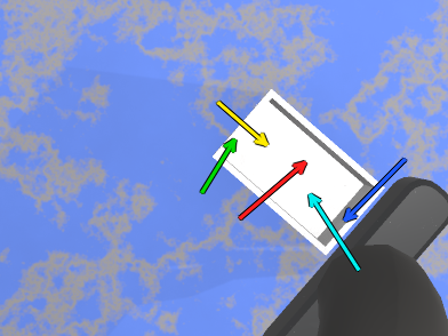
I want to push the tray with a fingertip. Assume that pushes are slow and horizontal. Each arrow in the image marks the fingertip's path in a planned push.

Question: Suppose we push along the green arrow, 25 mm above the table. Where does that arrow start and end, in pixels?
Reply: From (202, 191) to (234, 140)

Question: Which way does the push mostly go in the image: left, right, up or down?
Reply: up

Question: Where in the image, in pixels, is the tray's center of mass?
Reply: (294, 170)

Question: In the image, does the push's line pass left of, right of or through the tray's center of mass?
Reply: Left of it

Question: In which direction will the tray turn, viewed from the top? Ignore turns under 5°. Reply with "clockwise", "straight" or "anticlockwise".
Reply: clockwise
